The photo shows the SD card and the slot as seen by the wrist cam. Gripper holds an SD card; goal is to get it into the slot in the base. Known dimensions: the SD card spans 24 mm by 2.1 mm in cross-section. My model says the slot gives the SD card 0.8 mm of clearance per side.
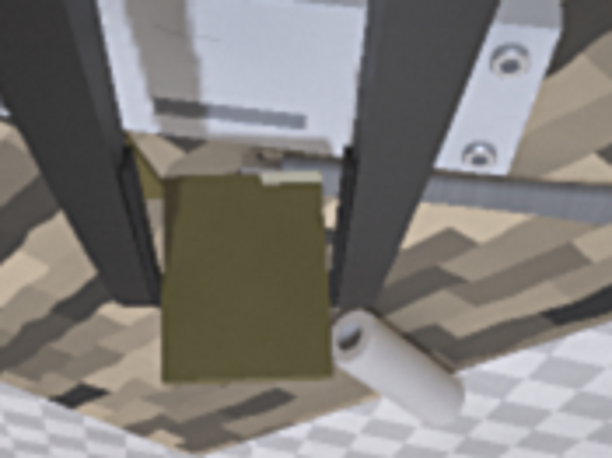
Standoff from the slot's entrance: 14 mm
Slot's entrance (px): (228,114)
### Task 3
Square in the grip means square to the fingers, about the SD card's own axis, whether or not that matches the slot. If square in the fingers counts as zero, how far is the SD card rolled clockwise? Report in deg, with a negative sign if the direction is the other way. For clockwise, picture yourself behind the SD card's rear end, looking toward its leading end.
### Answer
-1
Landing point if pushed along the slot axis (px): (257,107)
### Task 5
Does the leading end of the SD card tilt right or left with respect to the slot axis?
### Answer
Left
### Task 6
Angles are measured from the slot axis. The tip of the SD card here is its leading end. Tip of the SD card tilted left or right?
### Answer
Left
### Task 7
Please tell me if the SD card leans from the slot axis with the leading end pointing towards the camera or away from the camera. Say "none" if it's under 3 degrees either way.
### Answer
Towards
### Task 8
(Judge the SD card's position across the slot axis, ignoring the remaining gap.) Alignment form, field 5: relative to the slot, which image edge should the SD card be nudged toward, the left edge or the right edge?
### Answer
Left edge
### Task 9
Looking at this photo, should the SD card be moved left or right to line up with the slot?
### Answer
It should be moved left.
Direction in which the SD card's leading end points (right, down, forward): [-0.04, -0.94, 0.34]
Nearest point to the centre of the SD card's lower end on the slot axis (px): (212,182)
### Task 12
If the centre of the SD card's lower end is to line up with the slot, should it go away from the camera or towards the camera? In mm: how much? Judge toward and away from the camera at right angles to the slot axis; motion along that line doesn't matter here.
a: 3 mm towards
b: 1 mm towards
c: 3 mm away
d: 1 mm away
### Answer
c
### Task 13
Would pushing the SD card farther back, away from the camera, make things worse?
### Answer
No
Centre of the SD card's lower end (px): (242,175)
